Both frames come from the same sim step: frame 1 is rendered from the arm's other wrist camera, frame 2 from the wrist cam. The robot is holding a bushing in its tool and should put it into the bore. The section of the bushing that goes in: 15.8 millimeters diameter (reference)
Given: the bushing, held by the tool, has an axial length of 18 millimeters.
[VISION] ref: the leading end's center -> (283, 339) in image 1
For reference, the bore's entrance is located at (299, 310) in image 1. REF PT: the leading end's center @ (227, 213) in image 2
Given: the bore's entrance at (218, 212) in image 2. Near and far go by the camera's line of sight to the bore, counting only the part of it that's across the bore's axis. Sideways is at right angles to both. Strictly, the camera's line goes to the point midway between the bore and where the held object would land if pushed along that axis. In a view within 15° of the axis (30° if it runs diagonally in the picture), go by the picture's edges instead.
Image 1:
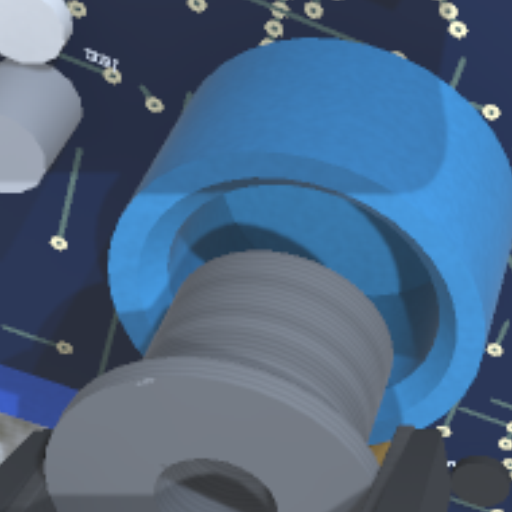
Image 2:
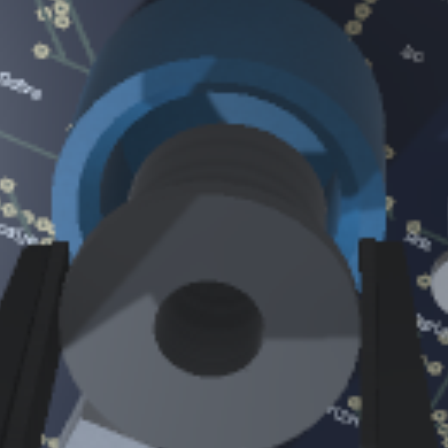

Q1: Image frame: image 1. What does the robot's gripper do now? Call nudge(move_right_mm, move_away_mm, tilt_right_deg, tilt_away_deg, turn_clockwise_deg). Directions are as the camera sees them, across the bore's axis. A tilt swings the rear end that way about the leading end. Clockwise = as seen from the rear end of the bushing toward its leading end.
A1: nudge(0.3, -1.3, 0, 0, 0)
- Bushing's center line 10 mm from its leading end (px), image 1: (247, 428)
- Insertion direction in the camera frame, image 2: [0.01, -0.36, 0.93]
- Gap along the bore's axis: 2.2 mm
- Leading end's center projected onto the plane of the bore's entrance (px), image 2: (229, 200)
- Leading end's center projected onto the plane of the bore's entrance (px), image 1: (291, 321)

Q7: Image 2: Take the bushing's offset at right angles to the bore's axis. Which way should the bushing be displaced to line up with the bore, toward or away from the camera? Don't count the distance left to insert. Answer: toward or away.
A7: away

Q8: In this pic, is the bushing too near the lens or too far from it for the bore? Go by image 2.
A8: Too near

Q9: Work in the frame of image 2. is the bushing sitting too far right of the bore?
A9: yes

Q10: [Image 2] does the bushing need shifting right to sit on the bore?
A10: no
